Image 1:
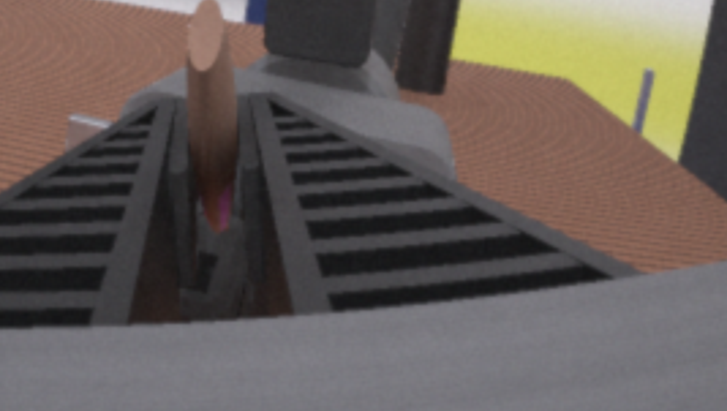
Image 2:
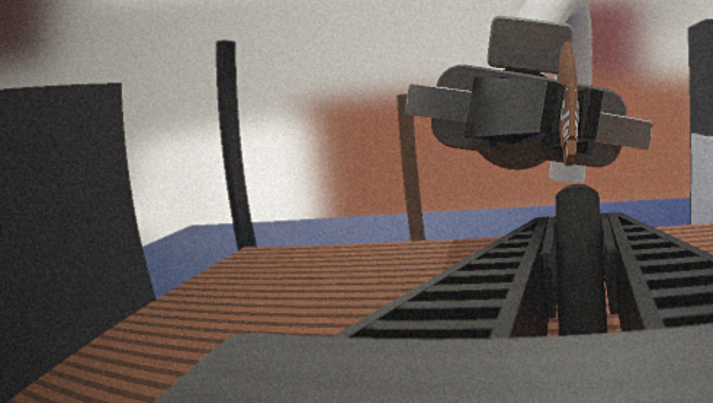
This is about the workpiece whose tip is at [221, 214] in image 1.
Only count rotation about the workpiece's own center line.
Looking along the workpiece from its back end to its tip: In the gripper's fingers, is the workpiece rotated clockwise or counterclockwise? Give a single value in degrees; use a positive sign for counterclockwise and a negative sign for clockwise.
-7
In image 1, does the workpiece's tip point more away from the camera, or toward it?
Away
